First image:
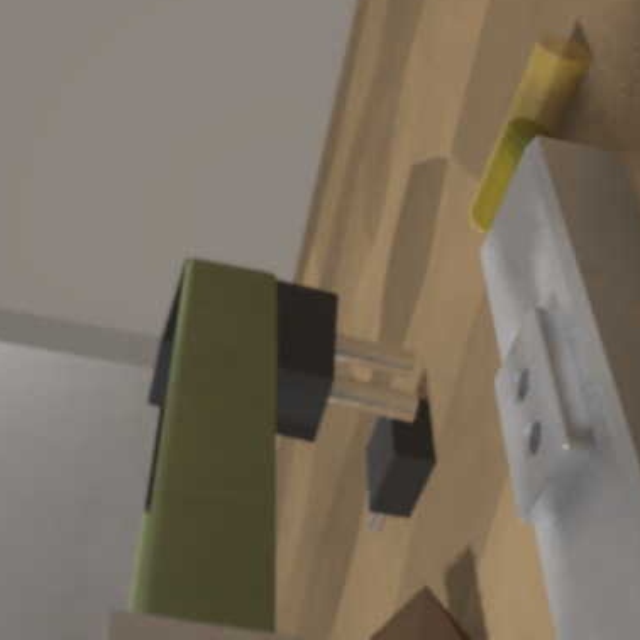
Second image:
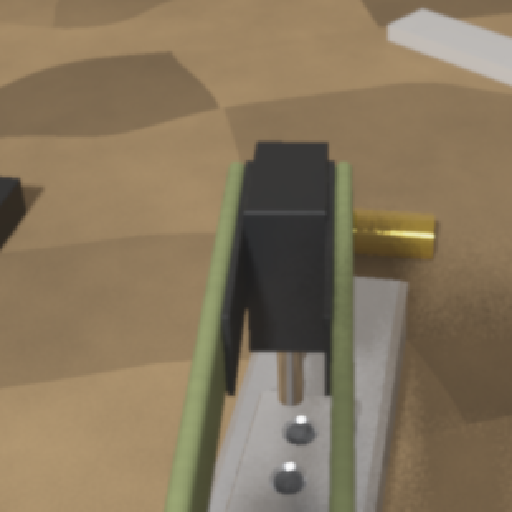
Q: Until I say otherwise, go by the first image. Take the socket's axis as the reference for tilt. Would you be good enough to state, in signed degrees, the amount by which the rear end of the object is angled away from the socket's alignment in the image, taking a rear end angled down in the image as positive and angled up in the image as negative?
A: -3.0°
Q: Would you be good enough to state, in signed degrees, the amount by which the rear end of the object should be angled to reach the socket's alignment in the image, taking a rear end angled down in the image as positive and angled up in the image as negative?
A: +3.0°
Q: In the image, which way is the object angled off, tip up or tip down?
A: Tip down
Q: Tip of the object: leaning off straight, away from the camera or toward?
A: Toward
